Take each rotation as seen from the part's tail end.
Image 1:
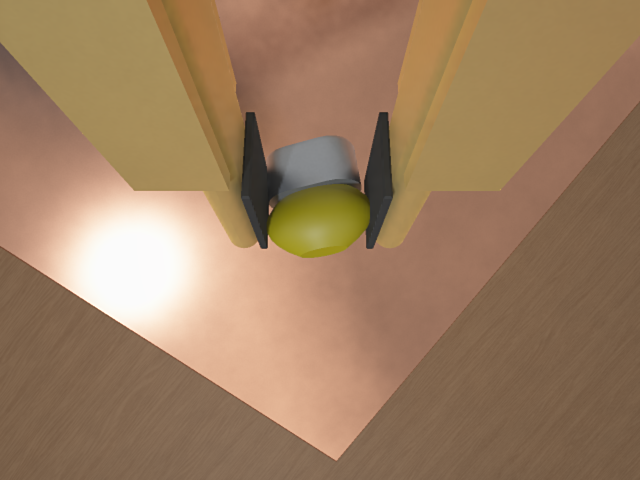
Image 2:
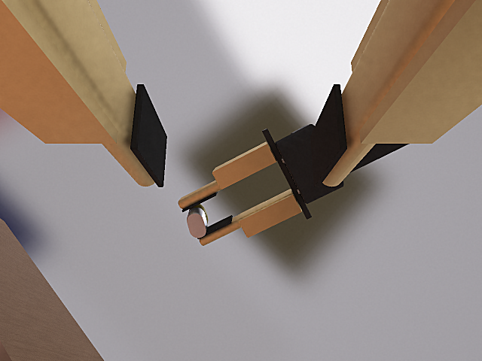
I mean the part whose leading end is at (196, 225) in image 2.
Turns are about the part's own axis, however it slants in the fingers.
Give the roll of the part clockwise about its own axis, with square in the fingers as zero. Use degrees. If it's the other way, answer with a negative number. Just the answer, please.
-16

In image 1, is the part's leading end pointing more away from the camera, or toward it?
away
